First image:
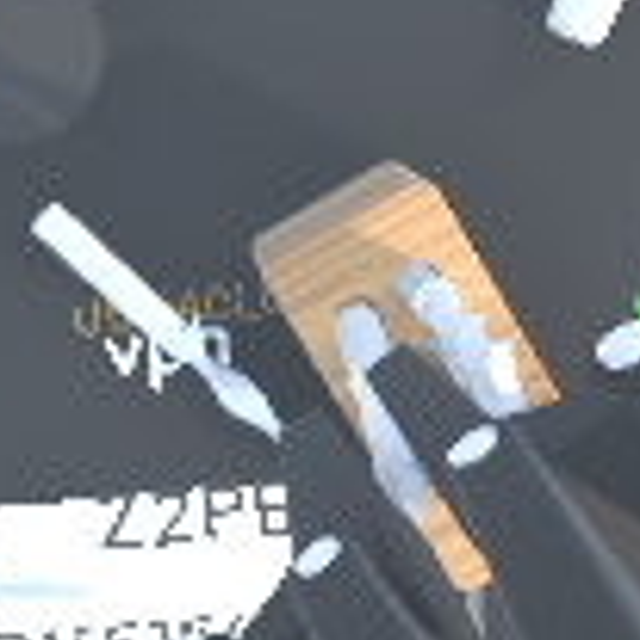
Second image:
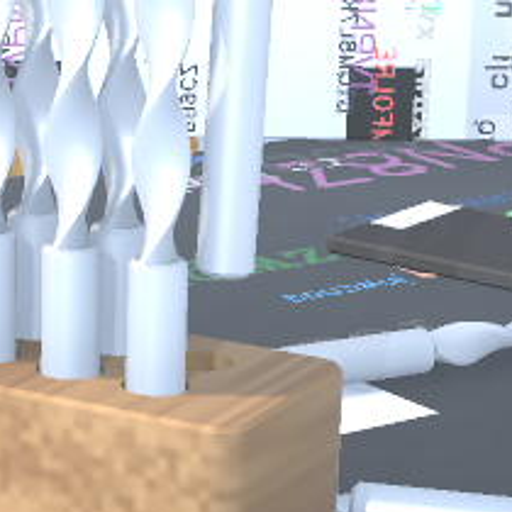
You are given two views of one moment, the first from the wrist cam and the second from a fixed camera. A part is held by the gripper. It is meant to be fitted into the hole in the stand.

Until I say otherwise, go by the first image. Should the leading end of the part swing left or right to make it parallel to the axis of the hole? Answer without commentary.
Left
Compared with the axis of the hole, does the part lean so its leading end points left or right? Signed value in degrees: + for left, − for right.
-4
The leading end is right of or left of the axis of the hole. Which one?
Left
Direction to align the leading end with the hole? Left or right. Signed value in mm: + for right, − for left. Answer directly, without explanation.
2.0
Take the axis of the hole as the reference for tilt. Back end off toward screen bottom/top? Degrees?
Toward screen bottom, 2°
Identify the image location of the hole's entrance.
(358, 319)
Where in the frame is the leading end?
(356, 324)
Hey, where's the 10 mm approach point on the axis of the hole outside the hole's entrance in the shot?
(368, 333)
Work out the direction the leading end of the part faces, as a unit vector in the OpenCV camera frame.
[0.13, -0.25, 0.96]
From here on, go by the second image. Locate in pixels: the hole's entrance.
(200, 361)
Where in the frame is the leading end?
(224, 274)
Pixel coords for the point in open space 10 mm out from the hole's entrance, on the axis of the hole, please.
(202, 278)
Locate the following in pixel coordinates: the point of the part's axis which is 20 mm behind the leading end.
(236, 101)
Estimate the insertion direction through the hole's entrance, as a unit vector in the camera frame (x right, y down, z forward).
[-0.05, 0.93, 0.36]
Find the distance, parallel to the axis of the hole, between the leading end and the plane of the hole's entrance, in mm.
10.8 mm
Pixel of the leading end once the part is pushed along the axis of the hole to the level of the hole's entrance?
(221, 363)
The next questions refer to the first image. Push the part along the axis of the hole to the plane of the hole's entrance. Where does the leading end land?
(346, 310)
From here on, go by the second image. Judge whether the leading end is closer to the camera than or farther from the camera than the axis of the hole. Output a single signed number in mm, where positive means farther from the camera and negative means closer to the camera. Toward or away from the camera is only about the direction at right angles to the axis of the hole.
-0.4
